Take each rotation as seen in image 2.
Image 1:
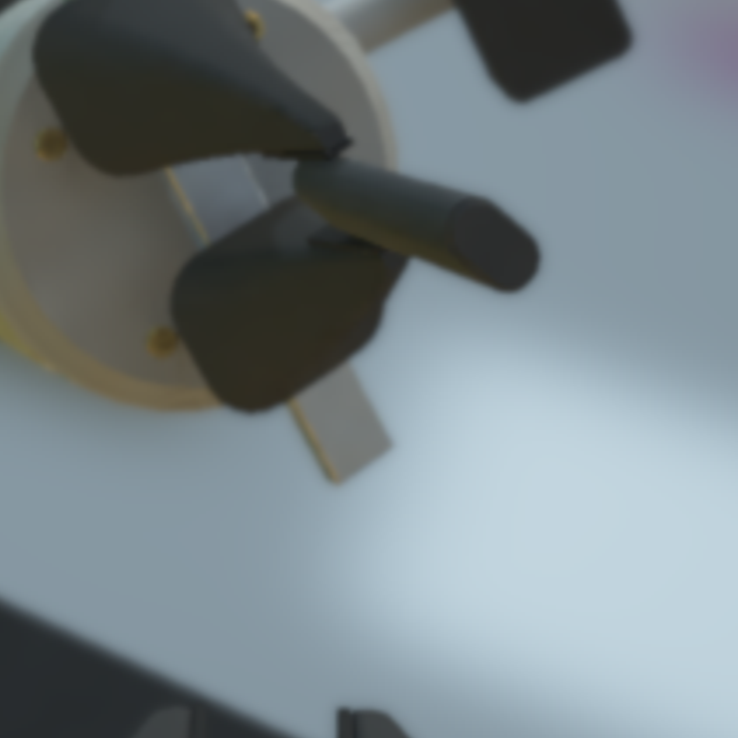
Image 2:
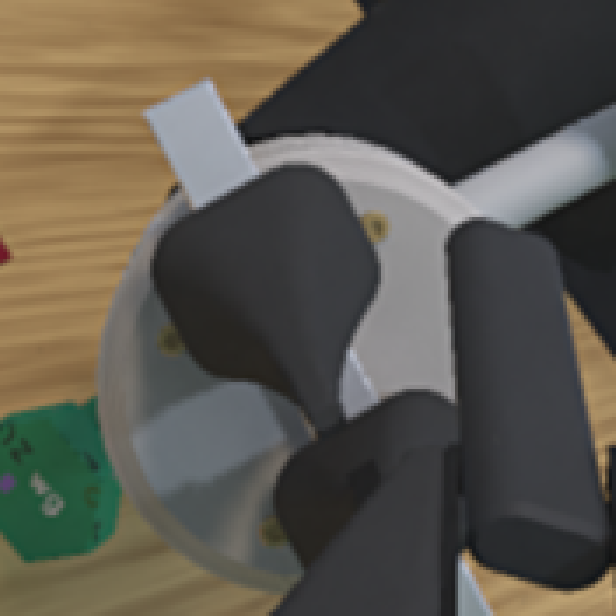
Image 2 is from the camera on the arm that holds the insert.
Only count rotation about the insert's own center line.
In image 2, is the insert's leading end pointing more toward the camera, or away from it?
away
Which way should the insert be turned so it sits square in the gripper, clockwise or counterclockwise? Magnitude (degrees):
counterclockwise, 24°
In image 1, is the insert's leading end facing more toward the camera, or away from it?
toward
